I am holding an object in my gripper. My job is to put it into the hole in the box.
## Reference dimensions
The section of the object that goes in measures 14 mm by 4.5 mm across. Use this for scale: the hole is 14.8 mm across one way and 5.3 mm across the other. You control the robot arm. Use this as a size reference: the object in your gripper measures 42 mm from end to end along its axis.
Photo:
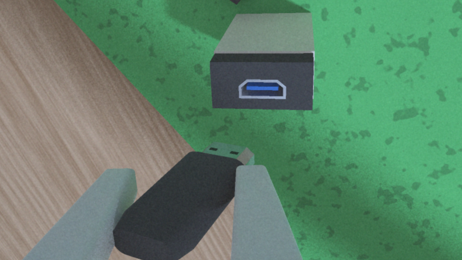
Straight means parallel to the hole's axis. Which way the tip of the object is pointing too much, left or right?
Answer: It points too much to the right.

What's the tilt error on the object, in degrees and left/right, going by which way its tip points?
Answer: 16.3° right

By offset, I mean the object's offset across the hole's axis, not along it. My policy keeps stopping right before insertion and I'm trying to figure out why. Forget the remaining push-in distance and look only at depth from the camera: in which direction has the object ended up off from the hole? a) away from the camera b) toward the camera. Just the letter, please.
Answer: a

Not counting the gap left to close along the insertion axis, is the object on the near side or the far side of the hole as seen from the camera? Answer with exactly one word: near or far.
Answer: far

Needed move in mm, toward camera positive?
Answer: 3 mm

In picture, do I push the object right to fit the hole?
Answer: Yes

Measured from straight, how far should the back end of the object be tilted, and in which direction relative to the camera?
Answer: 4.1°, toward the camera

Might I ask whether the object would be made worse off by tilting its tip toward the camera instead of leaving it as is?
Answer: Yes
